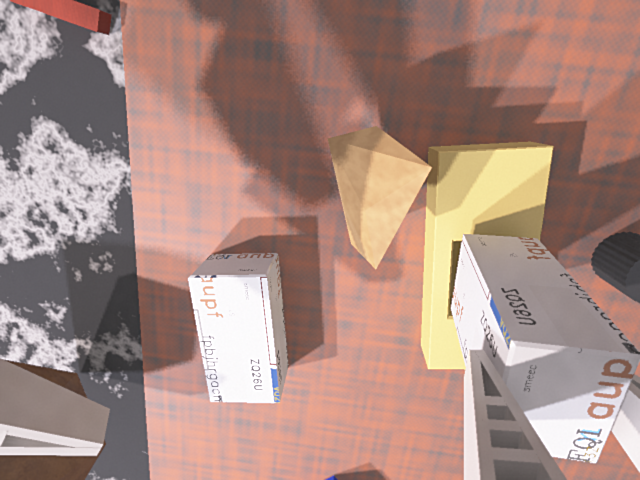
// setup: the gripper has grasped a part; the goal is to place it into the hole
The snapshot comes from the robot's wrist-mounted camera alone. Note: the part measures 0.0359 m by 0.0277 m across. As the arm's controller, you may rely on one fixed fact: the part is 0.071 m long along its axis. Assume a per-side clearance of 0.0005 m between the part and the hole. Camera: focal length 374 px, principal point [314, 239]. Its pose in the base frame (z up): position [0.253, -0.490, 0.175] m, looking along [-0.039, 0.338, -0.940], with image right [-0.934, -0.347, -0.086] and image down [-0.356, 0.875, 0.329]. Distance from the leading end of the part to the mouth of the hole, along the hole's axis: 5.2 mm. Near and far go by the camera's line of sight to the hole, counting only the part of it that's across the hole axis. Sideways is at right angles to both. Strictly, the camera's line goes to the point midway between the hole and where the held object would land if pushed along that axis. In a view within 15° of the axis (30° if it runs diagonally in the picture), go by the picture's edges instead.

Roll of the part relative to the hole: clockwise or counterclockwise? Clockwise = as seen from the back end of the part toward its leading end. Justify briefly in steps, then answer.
Across its leading end, its midline runs from [458, 272] to [524, 277]
Matched to the hole, that would run from [458, 273] to [524, 275]
So it's rolled about 4° clockwise
Answer: Clockwise
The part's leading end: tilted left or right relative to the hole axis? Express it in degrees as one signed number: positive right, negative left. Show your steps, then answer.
Leading end at [491, 274]
50 mm back along its center line: [530, 352]
If it were straight, that would be at [551, 345]
The difference has a component of 21.4 px left
At about 3.53 px/mm, that's 21.4 / 3.53 = 6.1 mm
Its back end leans asin(6.1 / 50) = 7° that way, so its leading end points right
Answer: 7
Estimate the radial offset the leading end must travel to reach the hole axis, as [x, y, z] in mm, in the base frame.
[-2.0, 4.7, 0.0]
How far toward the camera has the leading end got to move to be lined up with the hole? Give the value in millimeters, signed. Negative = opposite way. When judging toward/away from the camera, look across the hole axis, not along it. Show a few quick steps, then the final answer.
Leading end at [491, 274], hole at [485, 280]
Gap along the axis ≈ 5.2 mm
Pushed straight in, it lands at [486, 269]
Its miss has a component of 8.3 px toward the camera
Scale that way ≈ 2.08 px/mm
Offset = 8.3 / 2.08 = 4.0 mm
Answer: -4.0
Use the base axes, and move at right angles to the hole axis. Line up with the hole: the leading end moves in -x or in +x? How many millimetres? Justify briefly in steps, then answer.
Move right ≈ -3.2 mm, along [-0.46, -0.89, 0.00]
Move away from the camera ≈ 4.0 mm, along [-0.89, 0.46, 0.00]
x: -3.2 × -0.46 + 4.0 × -0.89 = -2.1 mm
Answer: -x, 2.1 mm
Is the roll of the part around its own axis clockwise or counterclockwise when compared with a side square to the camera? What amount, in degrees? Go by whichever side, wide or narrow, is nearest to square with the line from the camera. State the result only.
Clockwise, 31°
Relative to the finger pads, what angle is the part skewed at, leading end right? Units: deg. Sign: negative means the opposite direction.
6
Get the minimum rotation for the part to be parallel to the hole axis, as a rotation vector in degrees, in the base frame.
[6, -4, 0]
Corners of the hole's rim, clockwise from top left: [454, 241], [525, 239], [515, 316], [449, 317]
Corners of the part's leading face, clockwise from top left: [464, 235], [533, 239], [515, 312], [453, 306]
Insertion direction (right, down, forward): [0.09, -0.33, 0.94]
